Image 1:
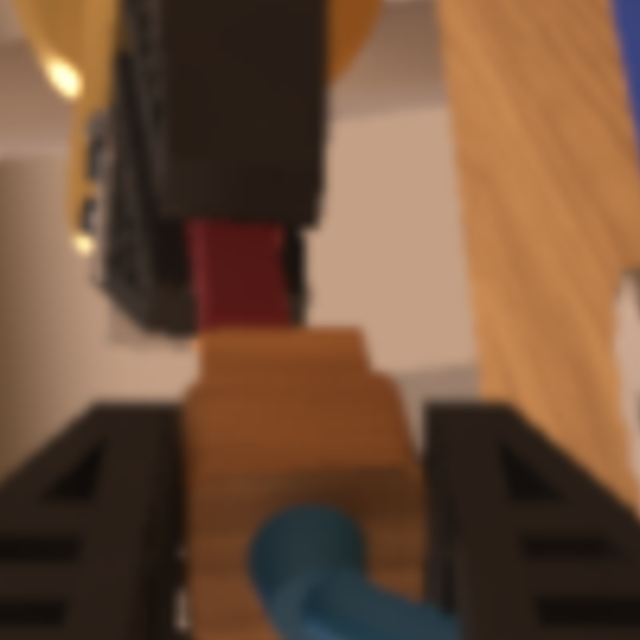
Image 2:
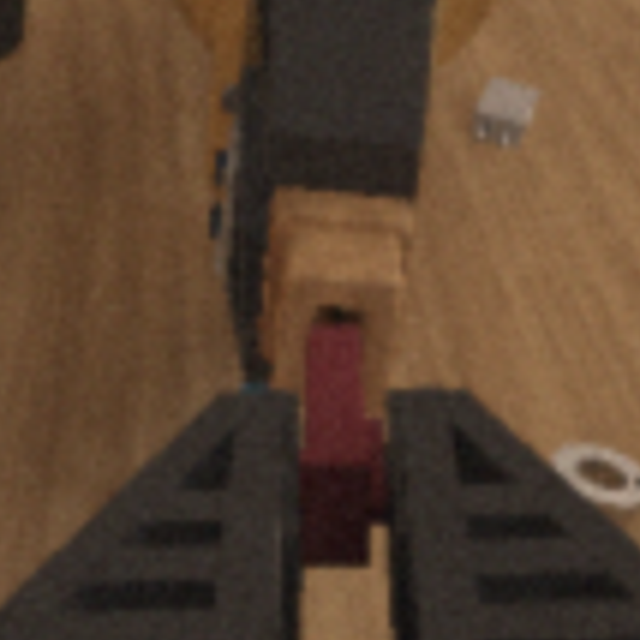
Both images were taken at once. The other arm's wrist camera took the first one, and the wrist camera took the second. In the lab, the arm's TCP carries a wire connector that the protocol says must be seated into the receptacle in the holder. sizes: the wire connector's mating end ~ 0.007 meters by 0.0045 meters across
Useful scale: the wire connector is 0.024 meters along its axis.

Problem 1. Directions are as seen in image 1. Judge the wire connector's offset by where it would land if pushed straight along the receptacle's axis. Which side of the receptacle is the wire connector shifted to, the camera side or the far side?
The camera side, 0.9 mm.
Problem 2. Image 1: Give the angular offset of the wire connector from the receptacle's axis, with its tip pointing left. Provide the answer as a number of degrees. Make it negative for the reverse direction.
0
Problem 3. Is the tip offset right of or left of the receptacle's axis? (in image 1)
left
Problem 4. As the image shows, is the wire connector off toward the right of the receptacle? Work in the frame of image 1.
No
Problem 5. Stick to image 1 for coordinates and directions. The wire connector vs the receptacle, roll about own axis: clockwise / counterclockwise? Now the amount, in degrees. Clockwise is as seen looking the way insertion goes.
counterclockwise, 7 deg
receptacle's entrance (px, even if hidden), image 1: (280, 387)
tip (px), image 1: (245, 337)
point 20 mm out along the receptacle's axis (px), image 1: (263, 281)
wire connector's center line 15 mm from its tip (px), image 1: (236, 263)
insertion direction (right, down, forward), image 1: [0.10, 0.30, -0.95]
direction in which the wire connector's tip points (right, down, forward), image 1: [0.10, 0.30, -0.95]
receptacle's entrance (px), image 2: (337, 344)
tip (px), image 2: (334, 362)
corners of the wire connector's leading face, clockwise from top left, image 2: (306, 324), (360, 323), (361, 398), (308, 400)
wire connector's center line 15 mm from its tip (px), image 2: (335, 453)
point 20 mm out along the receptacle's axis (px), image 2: (339, 461)
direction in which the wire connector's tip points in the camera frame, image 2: [-0.02, -0.27, 0.96]
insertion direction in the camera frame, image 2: [-0.02, -0.27, 0.96]
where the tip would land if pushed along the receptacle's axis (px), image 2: (333, 321)
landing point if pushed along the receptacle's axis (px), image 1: (251, 381)
